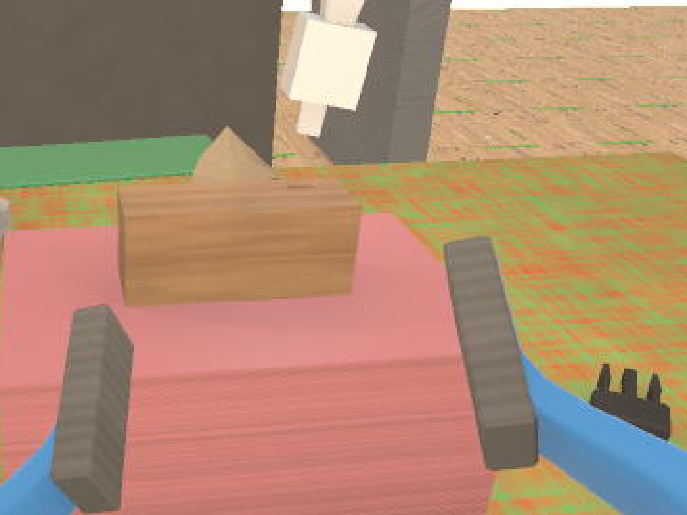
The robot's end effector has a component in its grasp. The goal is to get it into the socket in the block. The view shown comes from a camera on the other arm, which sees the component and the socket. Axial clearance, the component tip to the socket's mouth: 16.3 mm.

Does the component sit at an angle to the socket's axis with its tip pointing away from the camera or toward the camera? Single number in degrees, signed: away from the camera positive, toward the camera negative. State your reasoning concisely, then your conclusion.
If it were straight, the component would be seen about 73° from end-on
It's seen about 77° from end-on
Its back end leans 77 - 73 = 4° away from the camera, so its tip points toward the camera
=> -4
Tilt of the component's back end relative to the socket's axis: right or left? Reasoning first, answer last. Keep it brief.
Tip at [307, 133]
30 mm back along its center line: [335, 25]
If it were straight, that would be at [317, 24]
The difference has a component of 18.4 px right
At about 3.8 px/mm, that's 18.4 / 3.8 = 4.8 mm
Its back end leans asin(4.8 / 30) = 9° that way, so its tip points left
=> right
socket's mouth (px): [299, 186]
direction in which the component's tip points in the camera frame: [-0.18, 0.89, 0.42]
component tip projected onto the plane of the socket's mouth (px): [302, 188]
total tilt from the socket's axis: 10°
